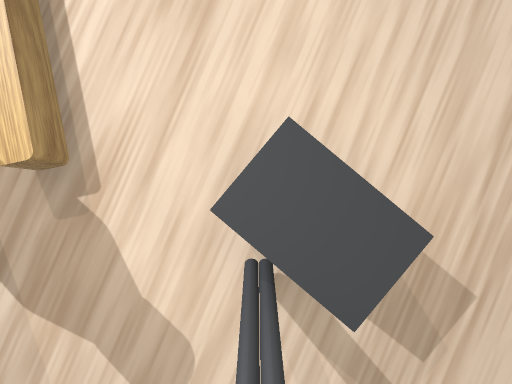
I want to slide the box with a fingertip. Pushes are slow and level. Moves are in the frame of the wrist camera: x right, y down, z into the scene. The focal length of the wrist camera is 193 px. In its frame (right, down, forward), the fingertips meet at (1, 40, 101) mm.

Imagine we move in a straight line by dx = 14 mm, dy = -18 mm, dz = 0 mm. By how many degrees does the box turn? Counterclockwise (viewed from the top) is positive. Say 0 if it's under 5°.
0

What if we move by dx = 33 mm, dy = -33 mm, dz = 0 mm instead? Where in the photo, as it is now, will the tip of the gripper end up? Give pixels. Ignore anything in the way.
(321, 203)
